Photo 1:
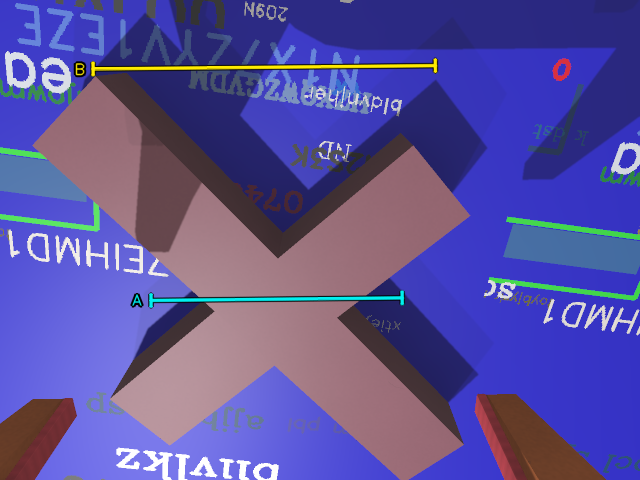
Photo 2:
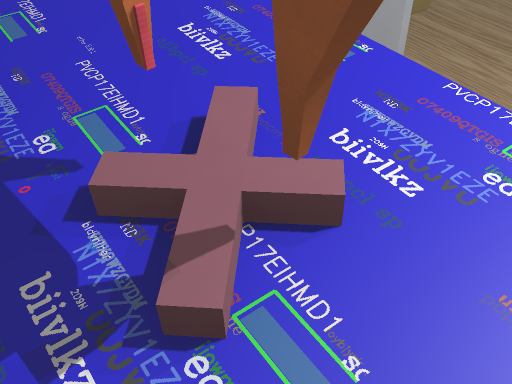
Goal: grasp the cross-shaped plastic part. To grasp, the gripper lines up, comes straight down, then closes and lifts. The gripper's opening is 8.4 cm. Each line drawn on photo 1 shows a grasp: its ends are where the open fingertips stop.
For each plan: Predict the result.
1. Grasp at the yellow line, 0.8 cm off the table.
A finger catches its edge, and pushes it aside.
